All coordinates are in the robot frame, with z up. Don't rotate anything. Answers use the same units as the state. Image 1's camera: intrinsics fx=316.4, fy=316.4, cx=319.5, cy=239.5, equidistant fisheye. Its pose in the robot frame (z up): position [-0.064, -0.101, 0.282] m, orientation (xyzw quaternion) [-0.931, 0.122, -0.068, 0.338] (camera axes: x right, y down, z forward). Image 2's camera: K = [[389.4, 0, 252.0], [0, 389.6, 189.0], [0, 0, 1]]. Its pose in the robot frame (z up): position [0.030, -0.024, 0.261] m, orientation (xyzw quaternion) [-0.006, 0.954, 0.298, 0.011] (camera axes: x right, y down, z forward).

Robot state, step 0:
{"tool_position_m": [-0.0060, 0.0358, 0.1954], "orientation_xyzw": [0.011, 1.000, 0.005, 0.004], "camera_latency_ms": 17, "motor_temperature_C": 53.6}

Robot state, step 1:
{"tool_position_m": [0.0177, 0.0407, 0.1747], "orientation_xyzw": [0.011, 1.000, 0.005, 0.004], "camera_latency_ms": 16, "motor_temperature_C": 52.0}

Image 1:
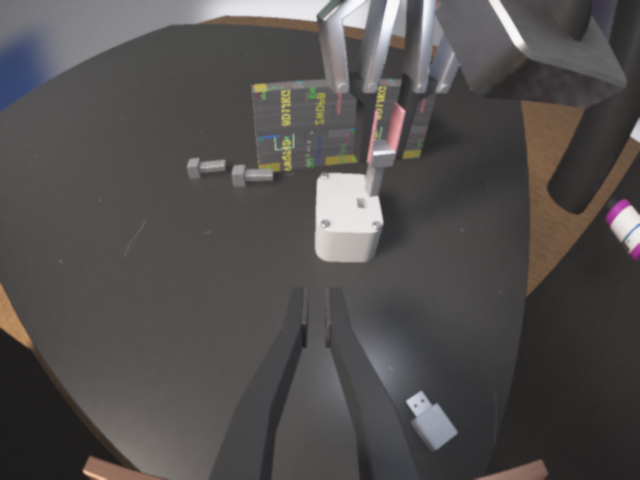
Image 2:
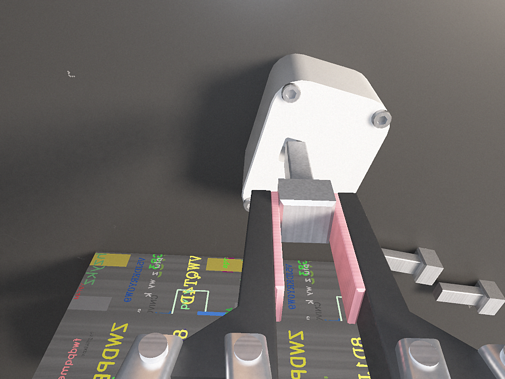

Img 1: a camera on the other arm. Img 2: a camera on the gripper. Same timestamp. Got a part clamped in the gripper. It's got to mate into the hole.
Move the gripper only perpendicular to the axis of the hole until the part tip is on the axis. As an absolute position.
[0.0175, 0.0498, 0.1747]

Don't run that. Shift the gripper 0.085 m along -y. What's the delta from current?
[0.0000, -0.0850, 0.0000]
